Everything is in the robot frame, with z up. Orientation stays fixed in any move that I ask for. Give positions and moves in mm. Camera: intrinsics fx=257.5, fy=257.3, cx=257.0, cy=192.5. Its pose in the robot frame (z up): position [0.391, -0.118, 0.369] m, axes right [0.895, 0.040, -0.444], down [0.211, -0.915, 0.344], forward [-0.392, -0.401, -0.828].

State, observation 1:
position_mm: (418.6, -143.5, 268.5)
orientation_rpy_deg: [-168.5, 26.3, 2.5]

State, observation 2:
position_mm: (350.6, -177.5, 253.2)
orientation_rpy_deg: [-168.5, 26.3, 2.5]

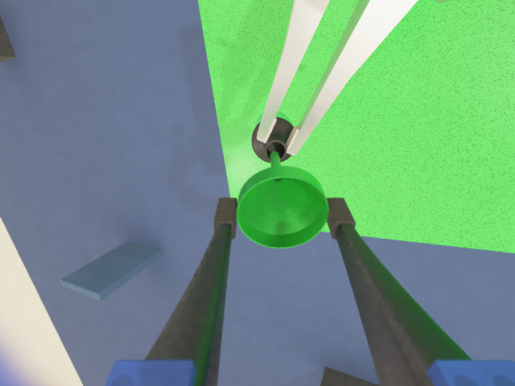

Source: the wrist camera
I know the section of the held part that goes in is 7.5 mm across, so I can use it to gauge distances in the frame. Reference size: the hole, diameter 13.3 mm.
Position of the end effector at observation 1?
(418.6, -143.5, 268.5)
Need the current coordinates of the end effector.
(350.6, -177.5, 253.2)
